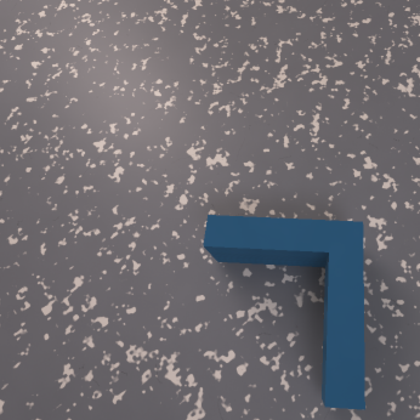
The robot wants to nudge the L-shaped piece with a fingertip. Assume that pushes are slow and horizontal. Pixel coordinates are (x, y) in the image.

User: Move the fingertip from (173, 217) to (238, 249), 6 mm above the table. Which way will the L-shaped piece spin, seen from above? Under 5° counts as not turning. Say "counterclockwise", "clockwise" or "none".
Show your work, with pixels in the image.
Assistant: In the image, it goes mostly right.
The center of mass is at (310, 280).
The push's line passes through the center of mass.
Pushing right, through the center of mass, slides it with almost no turn.
Answer: none
